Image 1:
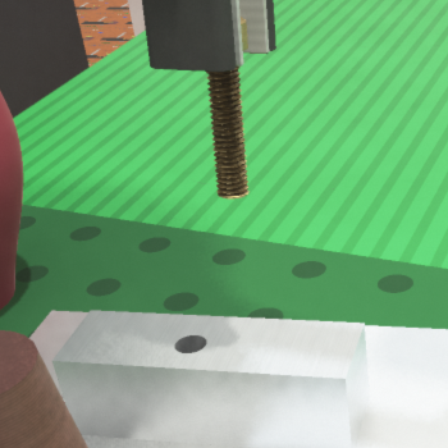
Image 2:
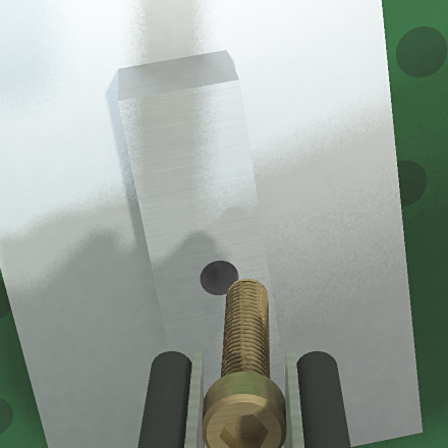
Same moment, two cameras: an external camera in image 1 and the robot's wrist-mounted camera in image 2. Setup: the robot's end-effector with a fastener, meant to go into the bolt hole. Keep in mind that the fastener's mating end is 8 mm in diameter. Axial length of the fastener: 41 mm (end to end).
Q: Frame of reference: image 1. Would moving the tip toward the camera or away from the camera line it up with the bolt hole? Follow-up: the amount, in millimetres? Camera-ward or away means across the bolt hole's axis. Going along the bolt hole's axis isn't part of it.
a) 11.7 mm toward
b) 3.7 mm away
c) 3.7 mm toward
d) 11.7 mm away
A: d

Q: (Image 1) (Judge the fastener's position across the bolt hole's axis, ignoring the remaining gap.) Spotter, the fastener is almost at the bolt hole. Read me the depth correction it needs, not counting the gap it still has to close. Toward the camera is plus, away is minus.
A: -11.7 mm

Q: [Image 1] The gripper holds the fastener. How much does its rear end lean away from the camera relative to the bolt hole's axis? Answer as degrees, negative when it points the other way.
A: 7

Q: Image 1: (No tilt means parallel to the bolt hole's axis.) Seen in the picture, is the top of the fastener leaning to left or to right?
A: right

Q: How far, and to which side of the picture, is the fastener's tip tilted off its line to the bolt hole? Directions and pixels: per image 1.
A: 4° to the left
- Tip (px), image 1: [233, 194]
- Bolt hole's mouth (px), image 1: [190, 344]
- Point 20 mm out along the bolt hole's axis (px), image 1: [178, 283]
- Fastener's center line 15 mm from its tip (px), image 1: [228, 133]
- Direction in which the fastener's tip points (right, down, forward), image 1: [0.03, 0.86, 0.50]
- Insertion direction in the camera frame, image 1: [0.09, 0.79, 0.61]
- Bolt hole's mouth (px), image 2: [219, 278]
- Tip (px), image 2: [247, 296]
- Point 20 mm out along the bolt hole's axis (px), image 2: [228, 320]
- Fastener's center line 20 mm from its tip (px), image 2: [245, 355]
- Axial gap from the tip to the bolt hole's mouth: 48.4 mm
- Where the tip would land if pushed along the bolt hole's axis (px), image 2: [220, 194]
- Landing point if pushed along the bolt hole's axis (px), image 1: [258, 355]

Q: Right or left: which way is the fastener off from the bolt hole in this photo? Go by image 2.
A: It's off to the right.

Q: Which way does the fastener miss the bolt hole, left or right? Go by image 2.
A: right
